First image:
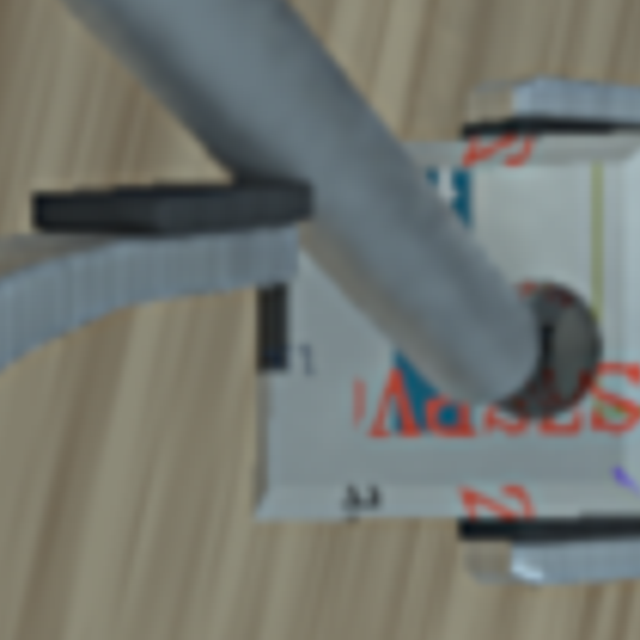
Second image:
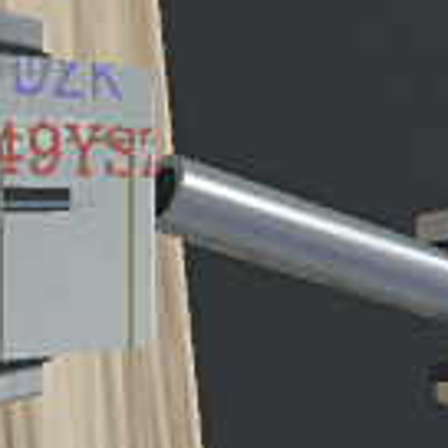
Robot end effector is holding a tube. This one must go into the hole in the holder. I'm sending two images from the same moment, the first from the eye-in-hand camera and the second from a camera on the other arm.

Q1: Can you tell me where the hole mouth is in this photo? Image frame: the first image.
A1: (536, 350)

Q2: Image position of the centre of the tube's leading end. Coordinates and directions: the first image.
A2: (480, 345)

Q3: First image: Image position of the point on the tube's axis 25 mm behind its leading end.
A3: (371, 220)

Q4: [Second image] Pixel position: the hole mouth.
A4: (115, 189)

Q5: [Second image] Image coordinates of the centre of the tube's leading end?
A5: (161, 191)

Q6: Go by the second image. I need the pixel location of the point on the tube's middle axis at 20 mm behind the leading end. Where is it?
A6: (308, 240)

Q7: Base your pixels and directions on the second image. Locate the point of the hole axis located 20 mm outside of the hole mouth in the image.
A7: (264, 190)

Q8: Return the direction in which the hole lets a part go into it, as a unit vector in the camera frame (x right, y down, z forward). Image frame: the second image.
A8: [-0.68, 0.00, -0.73]

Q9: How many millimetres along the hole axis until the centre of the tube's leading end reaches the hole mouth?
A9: 6.8 mm

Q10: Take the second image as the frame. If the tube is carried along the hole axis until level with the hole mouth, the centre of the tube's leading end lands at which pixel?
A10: (107, 191)

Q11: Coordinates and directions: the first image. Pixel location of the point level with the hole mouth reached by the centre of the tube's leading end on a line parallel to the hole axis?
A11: (518, 348)

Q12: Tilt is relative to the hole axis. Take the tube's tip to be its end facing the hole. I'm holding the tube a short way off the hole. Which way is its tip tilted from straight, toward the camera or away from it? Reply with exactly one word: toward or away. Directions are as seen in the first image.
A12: away

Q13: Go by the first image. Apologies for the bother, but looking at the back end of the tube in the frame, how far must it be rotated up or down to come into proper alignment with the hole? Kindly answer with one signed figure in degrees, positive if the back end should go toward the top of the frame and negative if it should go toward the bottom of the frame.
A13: -16°

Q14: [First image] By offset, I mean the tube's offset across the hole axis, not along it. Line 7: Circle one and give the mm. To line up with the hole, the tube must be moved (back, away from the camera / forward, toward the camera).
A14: Forward, toward the camera, 1.4 mm

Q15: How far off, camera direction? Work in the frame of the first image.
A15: 1.4 mm too far from the camera.

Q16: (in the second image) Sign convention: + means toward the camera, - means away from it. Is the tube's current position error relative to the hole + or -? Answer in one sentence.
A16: The error is -.

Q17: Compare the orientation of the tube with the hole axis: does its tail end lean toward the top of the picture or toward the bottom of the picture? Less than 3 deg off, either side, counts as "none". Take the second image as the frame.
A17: Down

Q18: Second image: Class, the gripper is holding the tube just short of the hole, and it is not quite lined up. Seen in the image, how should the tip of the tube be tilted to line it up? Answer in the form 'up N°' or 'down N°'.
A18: down 16°
